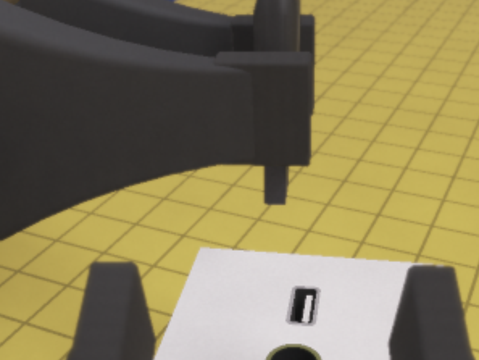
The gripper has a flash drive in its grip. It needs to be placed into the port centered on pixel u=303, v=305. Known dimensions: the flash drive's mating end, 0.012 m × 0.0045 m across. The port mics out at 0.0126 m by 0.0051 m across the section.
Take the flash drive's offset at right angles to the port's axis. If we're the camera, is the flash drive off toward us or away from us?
away from us

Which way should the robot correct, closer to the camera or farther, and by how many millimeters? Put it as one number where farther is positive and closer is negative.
-4.1 mm

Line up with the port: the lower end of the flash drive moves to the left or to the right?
right

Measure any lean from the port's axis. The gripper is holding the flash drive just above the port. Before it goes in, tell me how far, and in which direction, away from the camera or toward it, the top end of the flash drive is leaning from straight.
5 degrees, away from the camera

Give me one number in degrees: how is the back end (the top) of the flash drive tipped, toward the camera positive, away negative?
-5°

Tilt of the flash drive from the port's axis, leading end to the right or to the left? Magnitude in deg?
left, 1°

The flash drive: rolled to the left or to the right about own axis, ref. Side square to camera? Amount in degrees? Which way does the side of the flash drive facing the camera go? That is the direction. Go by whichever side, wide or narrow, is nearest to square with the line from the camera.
left, 4°

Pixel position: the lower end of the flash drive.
[276, 193]

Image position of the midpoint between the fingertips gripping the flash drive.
[312, 87]

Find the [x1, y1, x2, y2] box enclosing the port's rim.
[289, 287, 317, 323]

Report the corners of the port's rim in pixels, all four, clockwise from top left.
[295, 287], [317, 289], [311, 323], [289, 321]

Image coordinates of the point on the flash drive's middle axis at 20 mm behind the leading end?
[277, 100]

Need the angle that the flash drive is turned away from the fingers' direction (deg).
91°

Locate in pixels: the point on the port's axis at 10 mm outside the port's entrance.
[304, 270]

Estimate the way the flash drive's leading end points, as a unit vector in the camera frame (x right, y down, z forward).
[0.00, 0.86, 0.51]

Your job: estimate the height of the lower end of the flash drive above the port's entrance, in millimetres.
27.3 mm

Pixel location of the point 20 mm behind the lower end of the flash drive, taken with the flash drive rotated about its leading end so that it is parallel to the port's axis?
[275, 103]

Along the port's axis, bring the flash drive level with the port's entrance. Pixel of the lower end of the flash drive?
[277, 294]

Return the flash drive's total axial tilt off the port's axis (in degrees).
5°
